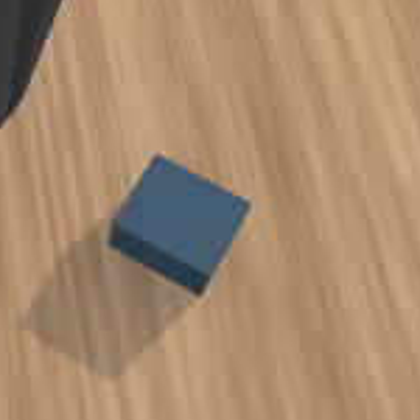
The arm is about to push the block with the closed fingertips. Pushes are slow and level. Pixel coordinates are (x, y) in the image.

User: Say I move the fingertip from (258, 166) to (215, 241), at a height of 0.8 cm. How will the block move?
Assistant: It slides, and turns clockwise by about 45° (seen from above).
